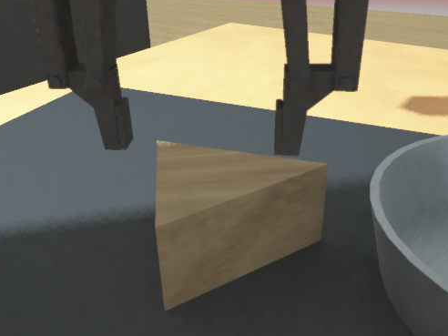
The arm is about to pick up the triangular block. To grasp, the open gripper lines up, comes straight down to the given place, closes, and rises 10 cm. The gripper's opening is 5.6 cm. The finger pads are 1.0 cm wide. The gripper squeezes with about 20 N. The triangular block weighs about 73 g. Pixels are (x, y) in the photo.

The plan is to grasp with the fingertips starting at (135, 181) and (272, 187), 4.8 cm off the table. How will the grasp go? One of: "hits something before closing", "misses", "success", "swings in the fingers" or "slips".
misses
